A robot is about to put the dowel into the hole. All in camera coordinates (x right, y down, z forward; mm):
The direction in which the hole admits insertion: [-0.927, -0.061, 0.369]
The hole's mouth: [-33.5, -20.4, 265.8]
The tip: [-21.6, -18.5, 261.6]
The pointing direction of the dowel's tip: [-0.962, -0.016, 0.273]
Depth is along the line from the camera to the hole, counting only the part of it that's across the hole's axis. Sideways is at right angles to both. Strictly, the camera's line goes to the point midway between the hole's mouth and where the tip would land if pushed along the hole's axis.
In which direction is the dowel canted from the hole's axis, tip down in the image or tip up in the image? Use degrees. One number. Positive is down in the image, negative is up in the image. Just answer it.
2.3

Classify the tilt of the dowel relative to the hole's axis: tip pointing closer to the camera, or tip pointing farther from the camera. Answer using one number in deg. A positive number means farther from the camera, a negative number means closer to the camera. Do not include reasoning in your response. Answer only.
-6.0

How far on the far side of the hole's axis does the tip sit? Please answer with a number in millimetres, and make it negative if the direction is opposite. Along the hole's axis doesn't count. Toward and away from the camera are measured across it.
0.5

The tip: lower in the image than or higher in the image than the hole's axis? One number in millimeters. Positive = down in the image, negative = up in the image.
1.1
